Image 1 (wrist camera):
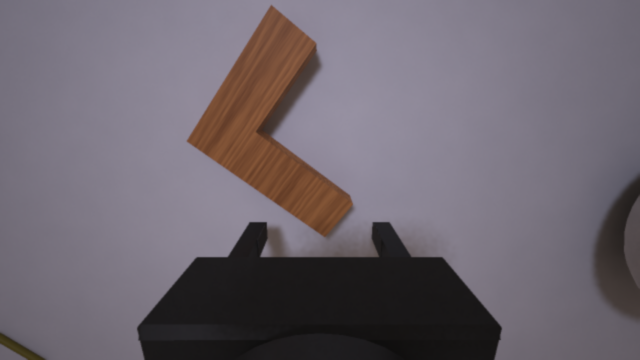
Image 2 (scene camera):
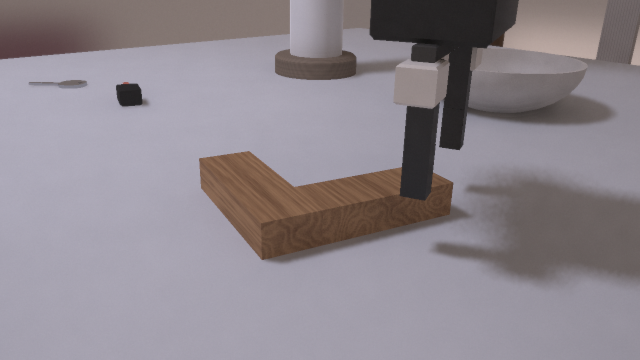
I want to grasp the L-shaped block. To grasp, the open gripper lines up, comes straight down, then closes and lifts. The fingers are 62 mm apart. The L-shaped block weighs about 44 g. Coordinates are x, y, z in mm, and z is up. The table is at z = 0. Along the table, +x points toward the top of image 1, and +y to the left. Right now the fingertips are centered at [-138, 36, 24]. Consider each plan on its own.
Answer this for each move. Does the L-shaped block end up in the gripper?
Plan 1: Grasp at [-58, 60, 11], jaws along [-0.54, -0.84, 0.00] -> Yes
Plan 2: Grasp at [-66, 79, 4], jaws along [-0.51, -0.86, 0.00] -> Yes
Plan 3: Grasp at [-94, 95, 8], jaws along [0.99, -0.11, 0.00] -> No
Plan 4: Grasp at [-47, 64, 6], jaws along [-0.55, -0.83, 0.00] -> Yes
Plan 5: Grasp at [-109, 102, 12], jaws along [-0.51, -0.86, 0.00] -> No
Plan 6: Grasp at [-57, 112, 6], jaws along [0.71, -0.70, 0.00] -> No
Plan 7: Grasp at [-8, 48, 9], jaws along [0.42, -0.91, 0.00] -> No
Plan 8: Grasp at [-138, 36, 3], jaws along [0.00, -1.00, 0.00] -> No
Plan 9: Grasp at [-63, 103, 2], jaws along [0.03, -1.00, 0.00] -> No
